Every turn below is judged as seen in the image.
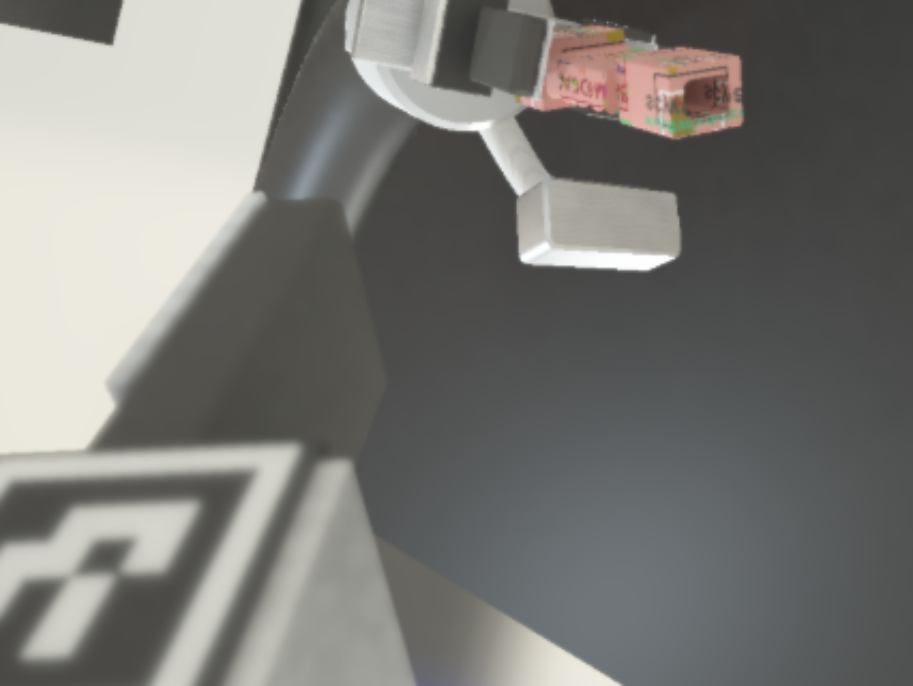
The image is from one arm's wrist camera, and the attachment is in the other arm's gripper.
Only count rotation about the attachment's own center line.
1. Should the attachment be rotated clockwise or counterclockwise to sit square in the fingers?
clockwise
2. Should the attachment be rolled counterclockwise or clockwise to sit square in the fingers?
clockwise
